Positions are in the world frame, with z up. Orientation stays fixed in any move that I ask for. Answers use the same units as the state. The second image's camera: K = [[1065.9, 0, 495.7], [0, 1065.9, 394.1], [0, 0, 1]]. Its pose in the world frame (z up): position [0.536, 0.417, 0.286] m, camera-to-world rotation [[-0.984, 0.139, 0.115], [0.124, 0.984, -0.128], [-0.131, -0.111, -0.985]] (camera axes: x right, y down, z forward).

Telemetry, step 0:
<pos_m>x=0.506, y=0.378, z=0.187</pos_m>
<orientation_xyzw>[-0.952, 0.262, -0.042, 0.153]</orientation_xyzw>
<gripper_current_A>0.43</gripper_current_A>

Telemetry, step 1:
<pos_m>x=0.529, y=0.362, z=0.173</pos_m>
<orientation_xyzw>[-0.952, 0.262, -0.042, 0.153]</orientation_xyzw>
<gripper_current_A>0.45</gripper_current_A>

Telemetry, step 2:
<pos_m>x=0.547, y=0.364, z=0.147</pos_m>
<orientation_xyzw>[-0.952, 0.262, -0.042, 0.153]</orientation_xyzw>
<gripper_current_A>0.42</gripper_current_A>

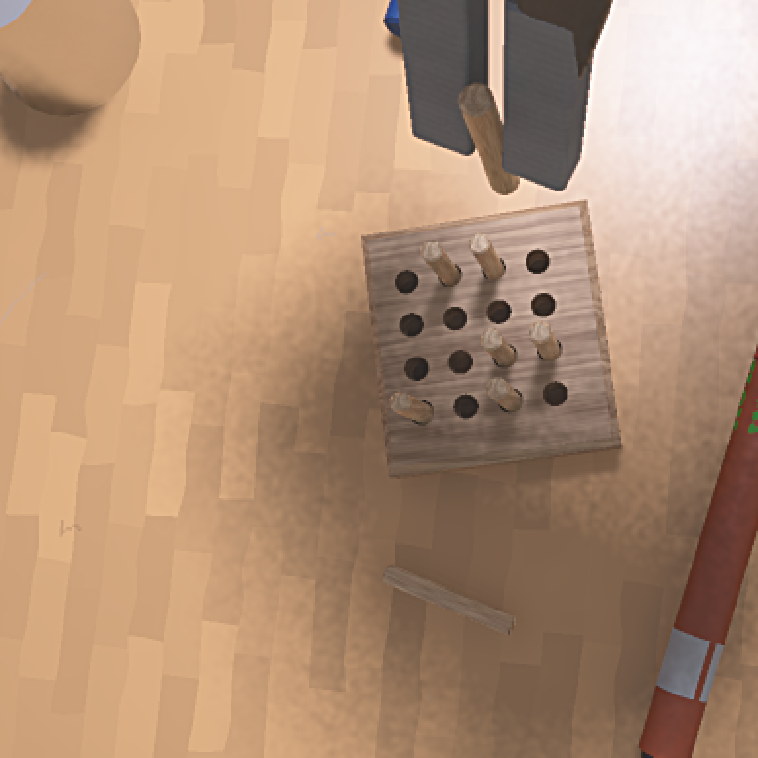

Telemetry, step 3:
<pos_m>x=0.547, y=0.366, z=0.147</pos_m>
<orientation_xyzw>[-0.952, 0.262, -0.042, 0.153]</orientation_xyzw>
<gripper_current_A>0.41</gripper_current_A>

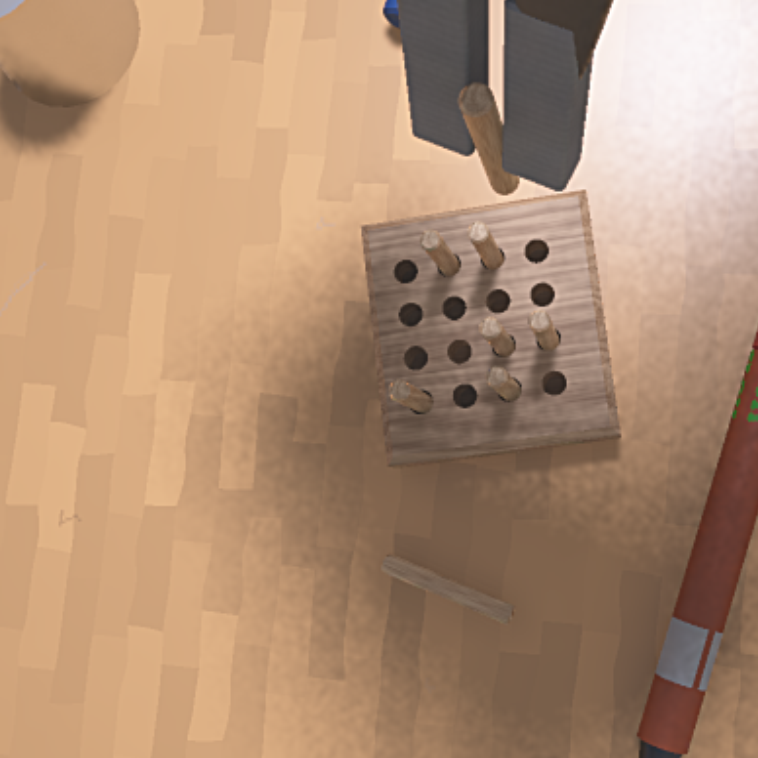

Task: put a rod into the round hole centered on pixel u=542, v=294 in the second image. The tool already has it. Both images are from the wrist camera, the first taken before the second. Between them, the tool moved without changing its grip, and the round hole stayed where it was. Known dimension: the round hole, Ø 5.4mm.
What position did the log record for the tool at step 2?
x=0.547, y=0.364, z=0.147
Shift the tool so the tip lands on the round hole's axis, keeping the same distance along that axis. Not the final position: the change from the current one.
x=0.001, y=0.001, z=0.000
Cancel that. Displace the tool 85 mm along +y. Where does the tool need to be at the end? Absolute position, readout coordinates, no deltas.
x=0.547, y=0.451, z=0.147
